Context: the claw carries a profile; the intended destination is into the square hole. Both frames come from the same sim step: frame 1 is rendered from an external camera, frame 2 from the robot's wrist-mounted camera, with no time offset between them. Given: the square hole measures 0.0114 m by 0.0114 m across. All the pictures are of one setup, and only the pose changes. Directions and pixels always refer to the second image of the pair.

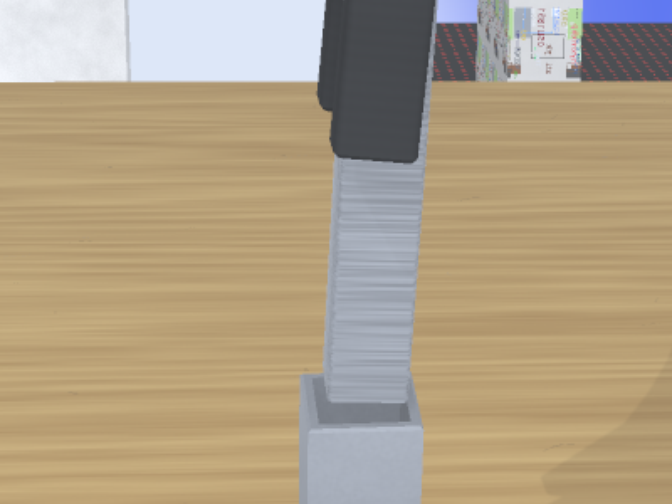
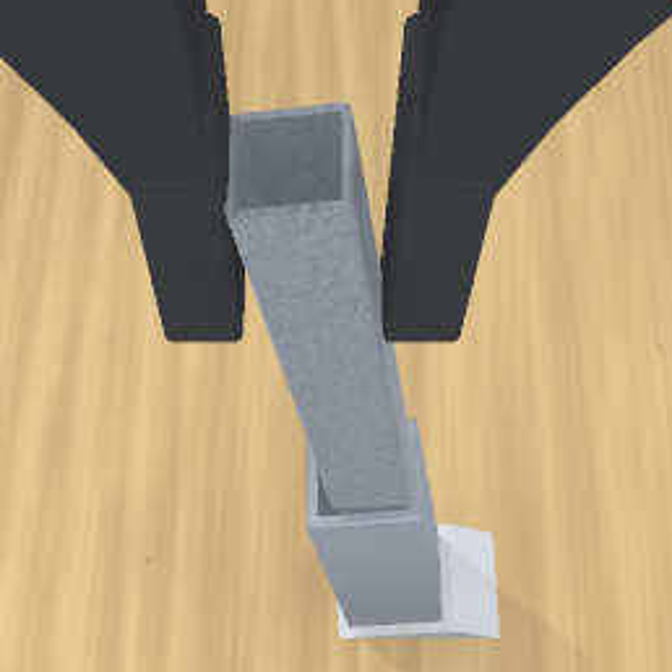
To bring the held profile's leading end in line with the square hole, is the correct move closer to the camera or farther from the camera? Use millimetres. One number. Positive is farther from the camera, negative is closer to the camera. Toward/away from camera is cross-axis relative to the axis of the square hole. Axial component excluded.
1
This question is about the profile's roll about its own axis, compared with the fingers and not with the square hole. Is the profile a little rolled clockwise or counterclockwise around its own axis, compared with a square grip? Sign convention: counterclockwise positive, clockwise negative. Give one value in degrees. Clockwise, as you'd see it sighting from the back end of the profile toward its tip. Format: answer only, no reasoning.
-0.1
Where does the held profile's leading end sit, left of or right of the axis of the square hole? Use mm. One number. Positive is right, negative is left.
1
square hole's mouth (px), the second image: (361, 471)
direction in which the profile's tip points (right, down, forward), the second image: [0.15, 0.33, 0.93]

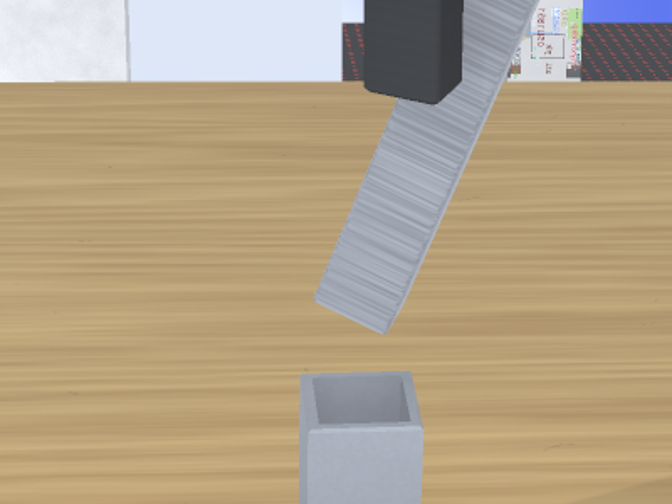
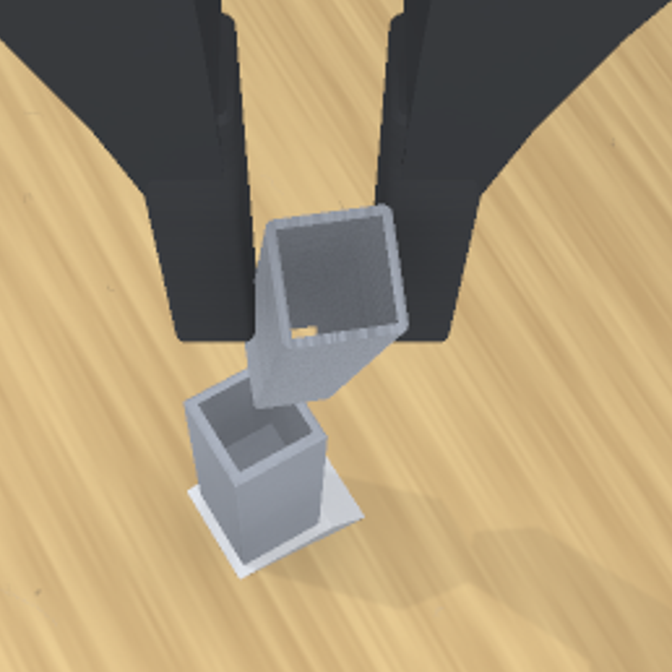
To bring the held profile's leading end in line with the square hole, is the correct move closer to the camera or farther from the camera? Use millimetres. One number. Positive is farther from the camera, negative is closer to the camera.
-2
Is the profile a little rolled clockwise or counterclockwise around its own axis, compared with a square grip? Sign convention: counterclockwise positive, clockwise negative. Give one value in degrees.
8.7
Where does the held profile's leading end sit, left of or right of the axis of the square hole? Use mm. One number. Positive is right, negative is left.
4
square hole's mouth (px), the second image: (255, 418)
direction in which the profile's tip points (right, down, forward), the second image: [-0.09, -0.06, 0.99]

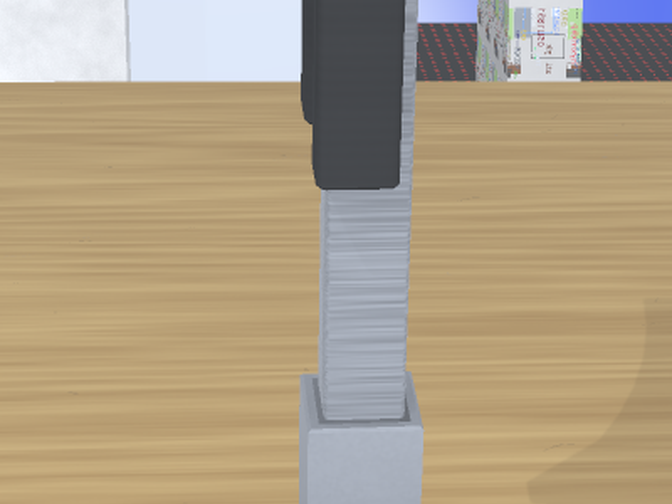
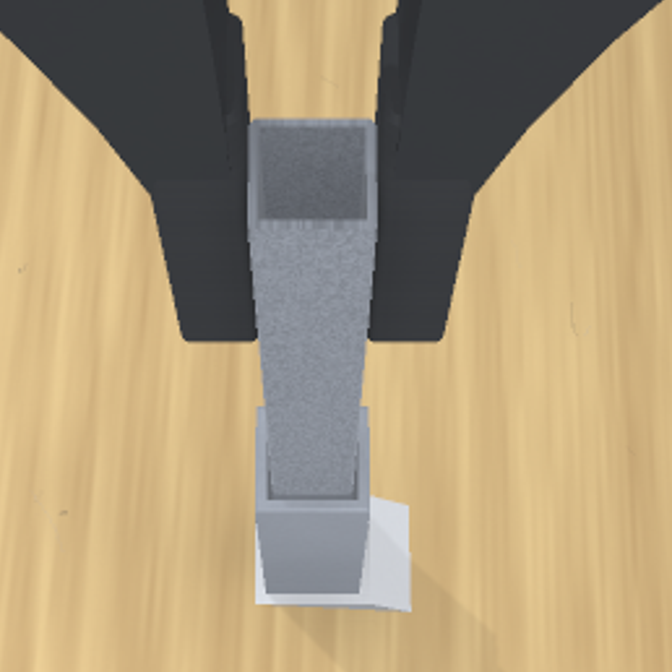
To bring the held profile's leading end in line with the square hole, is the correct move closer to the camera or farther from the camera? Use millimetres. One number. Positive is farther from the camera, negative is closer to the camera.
0
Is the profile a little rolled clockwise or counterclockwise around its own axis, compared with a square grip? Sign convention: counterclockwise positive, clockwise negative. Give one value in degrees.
0.0
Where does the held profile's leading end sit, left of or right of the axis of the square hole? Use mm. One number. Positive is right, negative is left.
0
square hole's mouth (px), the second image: (312, 457)
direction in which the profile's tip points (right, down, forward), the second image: [0.00, 0.29, 0.96]

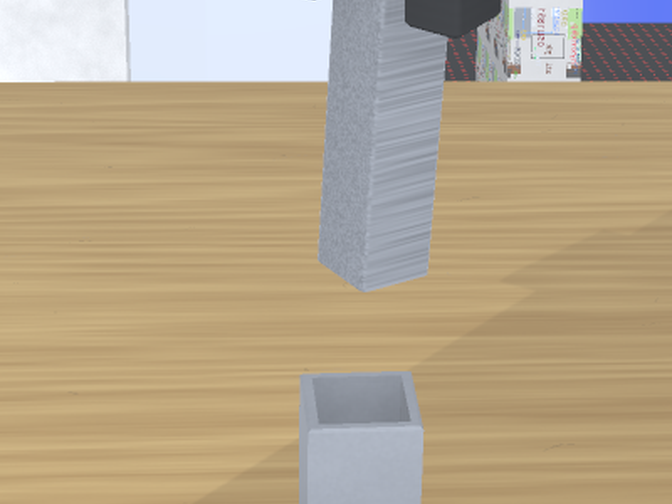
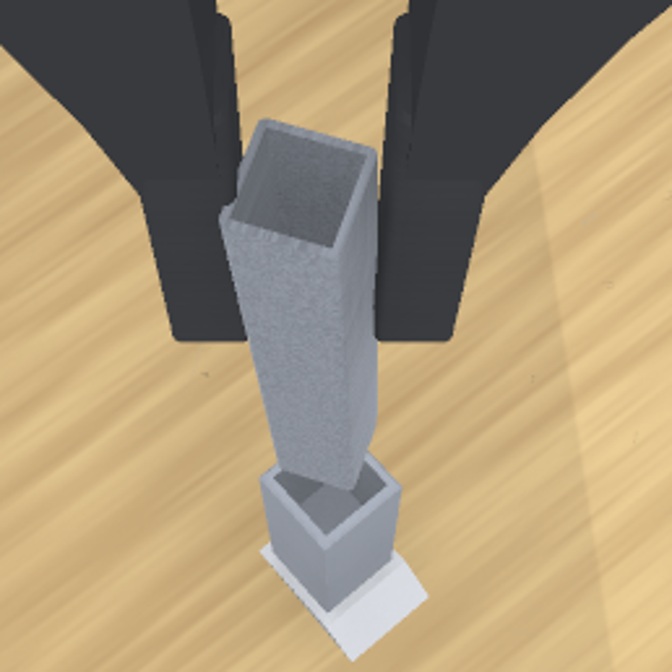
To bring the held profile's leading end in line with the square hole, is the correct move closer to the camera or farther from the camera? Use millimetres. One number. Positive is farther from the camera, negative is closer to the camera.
2
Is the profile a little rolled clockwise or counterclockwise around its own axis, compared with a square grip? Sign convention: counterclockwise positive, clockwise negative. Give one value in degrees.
-19.2
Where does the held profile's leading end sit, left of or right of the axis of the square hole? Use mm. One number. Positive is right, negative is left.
0
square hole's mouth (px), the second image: (330, 481)
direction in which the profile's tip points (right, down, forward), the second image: [0.05, 0.24, 0.97]

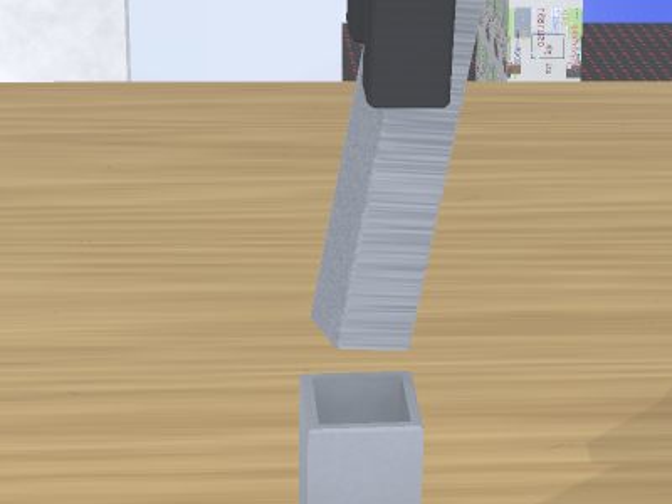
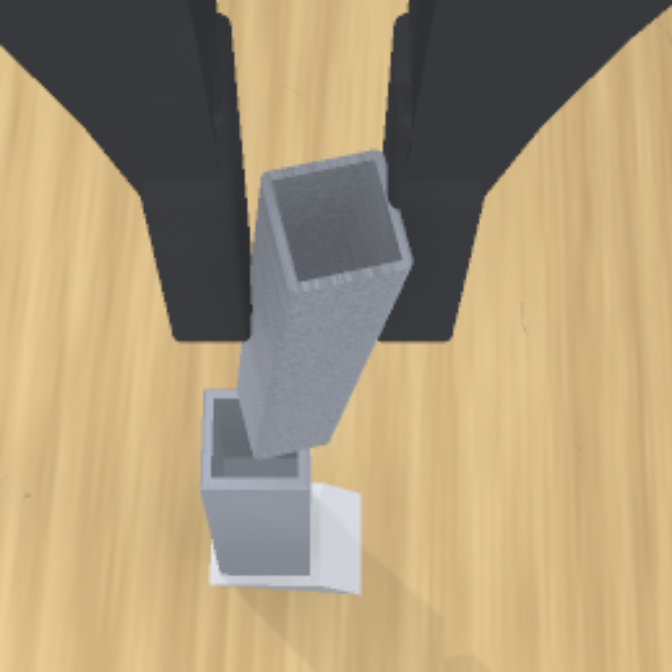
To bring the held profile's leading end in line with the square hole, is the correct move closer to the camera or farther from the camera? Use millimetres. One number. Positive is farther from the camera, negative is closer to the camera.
0
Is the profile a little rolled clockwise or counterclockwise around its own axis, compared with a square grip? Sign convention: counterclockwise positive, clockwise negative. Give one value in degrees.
14.5
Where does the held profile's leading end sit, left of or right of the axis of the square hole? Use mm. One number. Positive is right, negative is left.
4
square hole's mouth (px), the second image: (255, 437)
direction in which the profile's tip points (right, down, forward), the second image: [-0.09, 0.13, 0.99]
